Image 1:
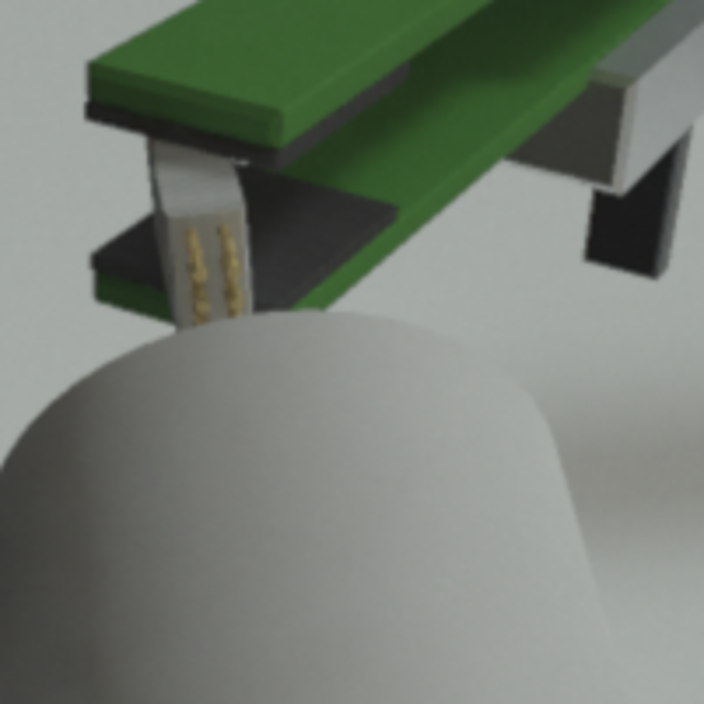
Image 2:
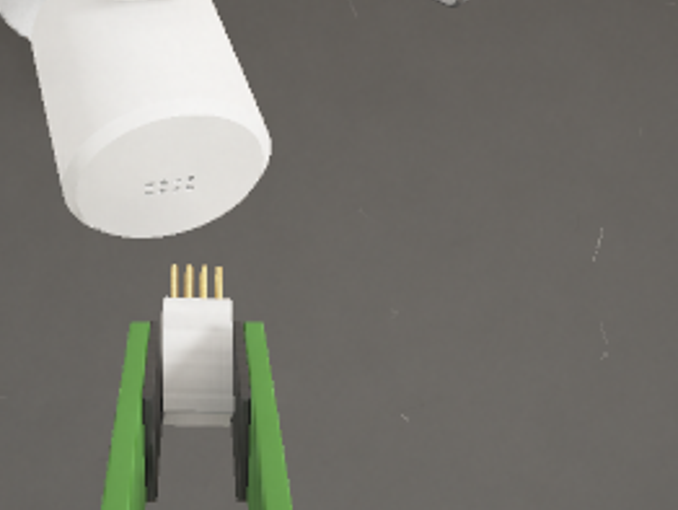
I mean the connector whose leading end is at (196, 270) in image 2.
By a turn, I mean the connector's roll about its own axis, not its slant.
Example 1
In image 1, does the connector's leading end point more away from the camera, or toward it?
toward
